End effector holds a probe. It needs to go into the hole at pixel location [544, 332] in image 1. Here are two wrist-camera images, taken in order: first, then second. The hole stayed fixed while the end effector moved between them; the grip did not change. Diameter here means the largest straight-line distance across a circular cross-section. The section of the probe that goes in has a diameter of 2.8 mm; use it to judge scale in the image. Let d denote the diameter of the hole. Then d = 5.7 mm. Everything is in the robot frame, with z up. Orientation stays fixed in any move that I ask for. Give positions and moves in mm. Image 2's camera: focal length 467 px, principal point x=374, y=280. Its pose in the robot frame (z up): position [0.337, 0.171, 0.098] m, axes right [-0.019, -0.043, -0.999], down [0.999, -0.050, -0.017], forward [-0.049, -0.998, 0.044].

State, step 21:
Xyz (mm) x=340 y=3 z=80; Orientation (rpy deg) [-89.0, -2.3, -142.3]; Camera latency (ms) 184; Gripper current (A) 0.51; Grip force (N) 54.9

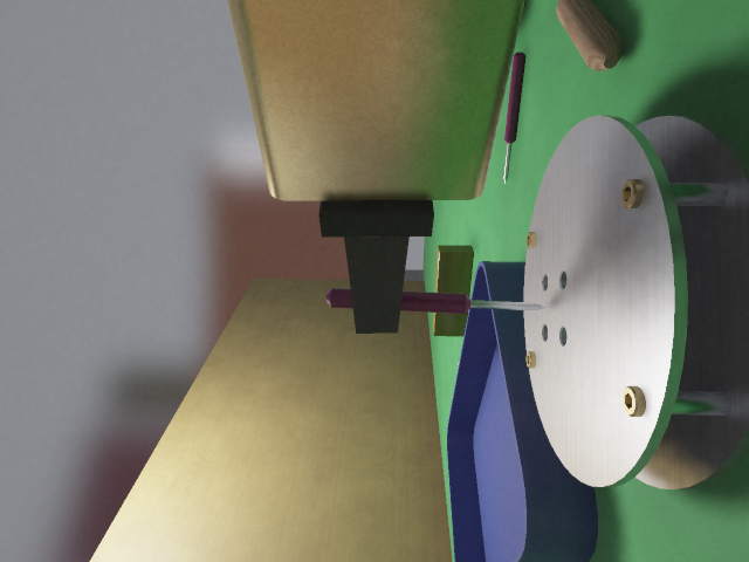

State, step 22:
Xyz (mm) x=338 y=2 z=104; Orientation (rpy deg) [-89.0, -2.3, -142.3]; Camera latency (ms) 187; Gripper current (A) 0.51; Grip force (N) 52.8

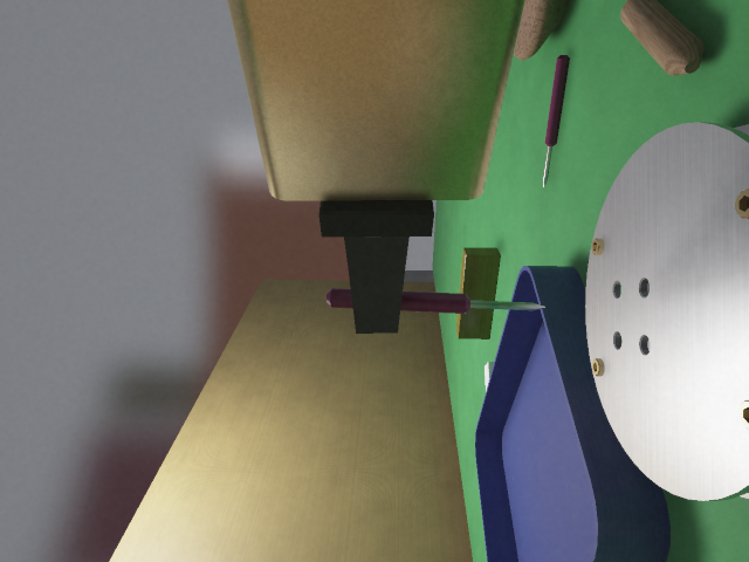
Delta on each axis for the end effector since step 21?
x=-2 y=-1 z=24
